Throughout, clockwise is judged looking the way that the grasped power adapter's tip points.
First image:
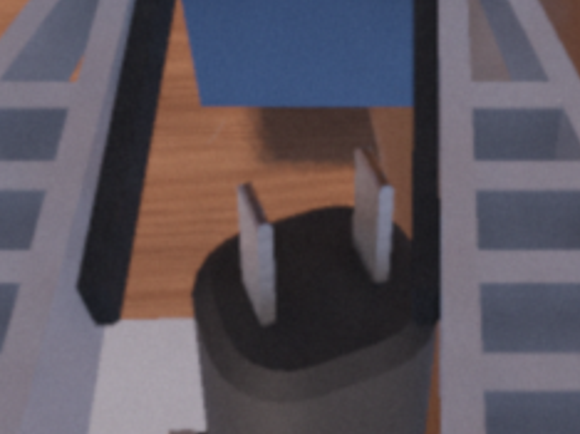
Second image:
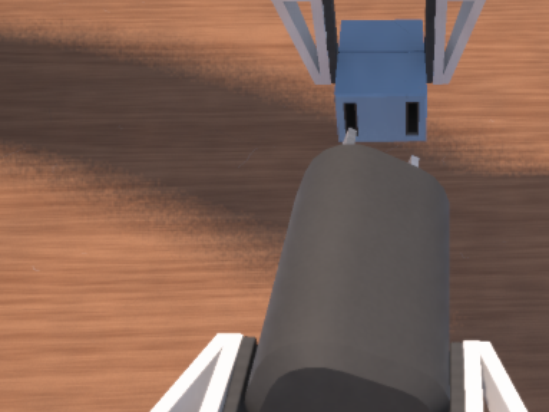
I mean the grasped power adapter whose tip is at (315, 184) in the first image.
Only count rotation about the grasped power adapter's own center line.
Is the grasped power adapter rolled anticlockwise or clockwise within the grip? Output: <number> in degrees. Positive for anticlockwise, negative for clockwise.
-24

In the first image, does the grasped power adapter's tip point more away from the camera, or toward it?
Toward
